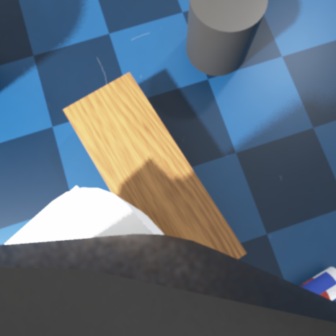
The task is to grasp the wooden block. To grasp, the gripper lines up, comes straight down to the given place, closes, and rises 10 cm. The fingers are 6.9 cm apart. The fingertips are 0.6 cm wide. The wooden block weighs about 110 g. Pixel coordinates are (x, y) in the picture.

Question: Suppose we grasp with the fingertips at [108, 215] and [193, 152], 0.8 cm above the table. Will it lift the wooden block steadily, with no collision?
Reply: Yes.
